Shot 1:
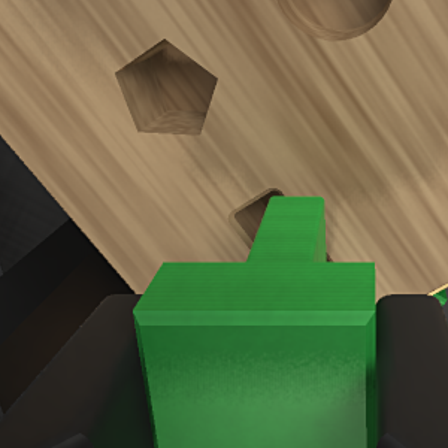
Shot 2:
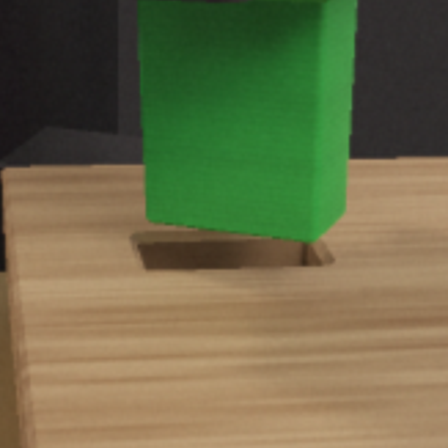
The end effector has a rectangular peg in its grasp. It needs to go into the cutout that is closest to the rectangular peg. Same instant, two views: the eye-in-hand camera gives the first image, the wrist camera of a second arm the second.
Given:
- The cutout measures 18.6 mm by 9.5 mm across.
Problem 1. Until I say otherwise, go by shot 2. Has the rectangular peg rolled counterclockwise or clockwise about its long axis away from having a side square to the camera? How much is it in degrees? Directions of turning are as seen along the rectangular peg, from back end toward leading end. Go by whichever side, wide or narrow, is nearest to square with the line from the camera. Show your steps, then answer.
Across its leading end, its midline runs from (162, 209) to (332, 230)
Square to the camera, that would run from (154, 220) to (337, 217)
So it's rolled about 23° clockwise
Final answer: 23° clockwise
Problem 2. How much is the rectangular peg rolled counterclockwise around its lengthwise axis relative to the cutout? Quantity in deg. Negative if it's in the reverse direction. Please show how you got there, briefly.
Across its leading end, its midline runs from (162, 209) to (332, 230)
Matched to the cutout, that would run from (154, 226) to (334, 212)
So it's rolled about 33° clockwise
Final answer: -33
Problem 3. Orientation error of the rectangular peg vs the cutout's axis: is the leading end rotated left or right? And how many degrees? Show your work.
Leading end at (245, 219)
10 mm back along its center line: (245, 113)
If it were straight, that would be at (251, 113)
The difference has a component of 5.7 px left
At about 10.65 px/mm, that's 5.7 / 10.65 = 0.5 mm
Its back end leans asin(0.5 / 10) = 3° that way, so its leading end points right
Final answer: 3° right
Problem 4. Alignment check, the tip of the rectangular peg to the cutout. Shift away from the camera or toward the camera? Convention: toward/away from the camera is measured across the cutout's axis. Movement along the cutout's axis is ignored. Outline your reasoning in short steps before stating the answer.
Shot 2: leading end at (245, 219), cutout at (230, 248)
Shot 1: leading end at (299, 243), cutout at (283, 244)
Let g be the gap along the axis, d the offset away from shot 2's camera, and s the offset to the right in shot 2
s ≈ 1.3 mm
In shot 2 it looks 2.8 mm out along the axis: 0.94 g + 0.34 d = 2.8
In shot 1 it looks 2.5 mm across the axis (right is positive): -0.75 d - 0.66 s = 2.5
Solving: g = 4.6 mm, d = -4.5 mm
Final answer: Away
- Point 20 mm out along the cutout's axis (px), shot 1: (257, 319)
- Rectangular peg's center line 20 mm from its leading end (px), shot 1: (279, 330)
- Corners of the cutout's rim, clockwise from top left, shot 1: (230, 217), (274, 190), (334, 270), (291, 295)
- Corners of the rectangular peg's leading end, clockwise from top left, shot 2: (143, 223), (181, 195), (347, 215), (315, 245)
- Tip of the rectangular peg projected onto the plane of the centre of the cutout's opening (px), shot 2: (242, 264)
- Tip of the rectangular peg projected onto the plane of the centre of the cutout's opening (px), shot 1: (303, 229)
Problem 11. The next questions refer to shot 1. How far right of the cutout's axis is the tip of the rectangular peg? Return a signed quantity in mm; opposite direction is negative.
2.6
